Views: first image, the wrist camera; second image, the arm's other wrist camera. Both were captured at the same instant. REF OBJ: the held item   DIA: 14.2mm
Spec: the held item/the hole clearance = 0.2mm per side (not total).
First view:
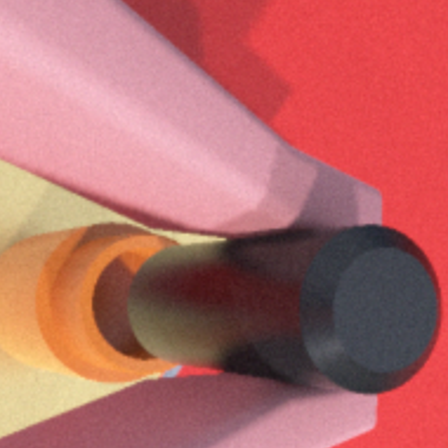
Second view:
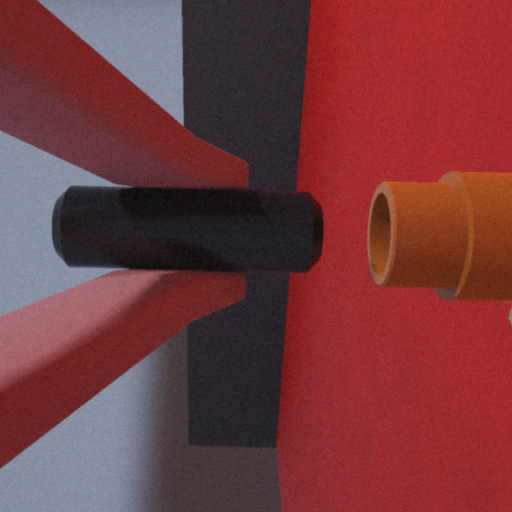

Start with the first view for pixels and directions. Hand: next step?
It's lined up and straight, so push it straight in.
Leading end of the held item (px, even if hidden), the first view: [179, 304]
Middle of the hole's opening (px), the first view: [147, 303]
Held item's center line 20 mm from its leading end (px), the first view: [252, 306]
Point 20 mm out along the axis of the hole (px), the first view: [211, 305]
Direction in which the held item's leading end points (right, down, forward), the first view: [-0.53, -0.03, 0.85]
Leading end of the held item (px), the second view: [318, 232]
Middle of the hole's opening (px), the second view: [379, 234]
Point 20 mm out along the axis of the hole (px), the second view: [264, 231]
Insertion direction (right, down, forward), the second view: [1.00, 0.03, 0.00]
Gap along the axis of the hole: 10.6 mm
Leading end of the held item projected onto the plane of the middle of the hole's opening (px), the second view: [379, 234]
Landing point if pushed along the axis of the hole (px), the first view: [147, 303]
